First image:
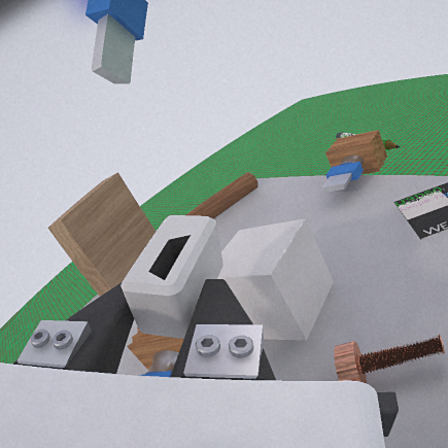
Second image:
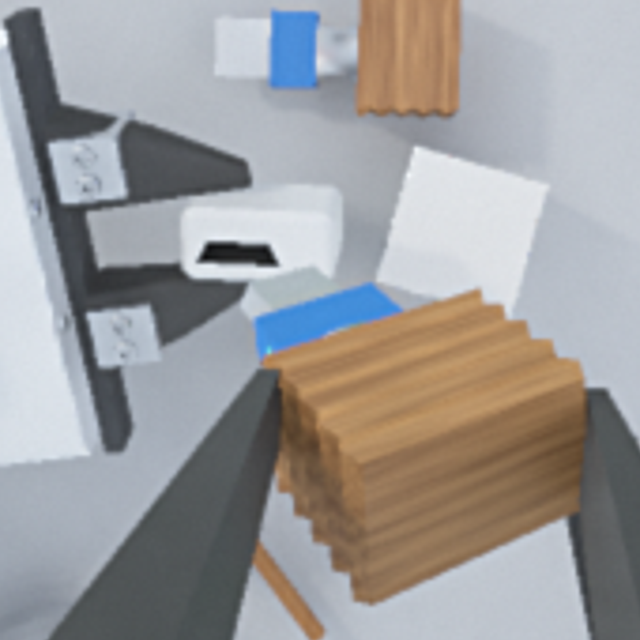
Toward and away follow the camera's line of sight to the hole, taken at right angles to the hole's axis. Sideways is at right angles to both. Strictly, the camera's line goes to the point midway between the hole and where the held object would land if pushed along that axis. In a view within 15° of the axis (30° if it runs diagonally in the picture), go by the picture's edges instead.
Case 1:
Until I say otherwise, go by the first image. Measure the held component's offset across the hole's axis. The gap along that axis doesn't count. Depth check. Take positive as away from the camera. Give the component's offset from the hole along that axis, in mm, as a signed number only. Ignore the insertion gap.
+28.1
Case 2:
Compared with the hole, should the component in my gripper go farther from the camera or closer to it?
It should go closer to the camera.
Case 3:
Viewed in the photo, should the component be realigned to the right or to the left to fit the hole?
Right
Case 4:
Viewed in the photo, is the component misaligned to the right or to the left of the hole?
Left
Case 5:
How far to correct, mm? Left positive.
-5.1 mm
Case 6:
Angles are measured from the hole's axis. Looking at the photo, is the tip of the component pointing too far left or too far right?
It's pointing too far left.
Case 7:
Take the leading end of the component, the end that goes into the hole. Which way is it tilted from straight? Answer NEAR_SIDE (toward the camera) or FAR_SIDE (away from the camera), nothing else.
NEAR_SIDE
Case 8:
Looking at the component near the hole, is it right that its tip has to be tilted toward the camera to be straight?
No
